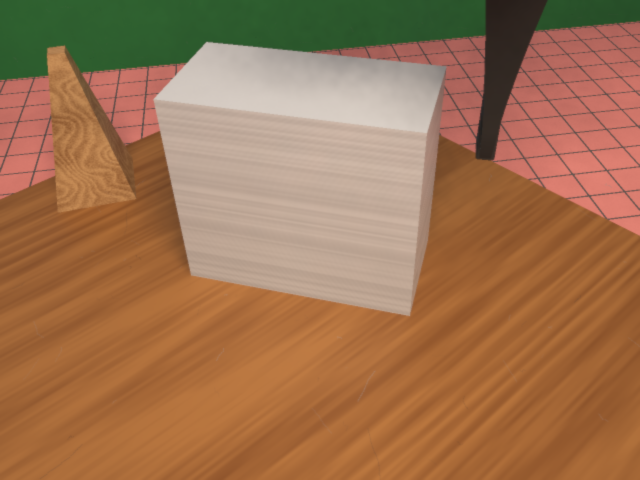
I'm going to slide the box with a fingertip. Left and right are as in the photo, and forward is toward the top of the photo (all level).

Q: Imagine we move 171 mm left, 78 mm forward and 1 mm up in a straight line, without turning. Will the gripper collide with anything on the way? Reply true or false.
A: true
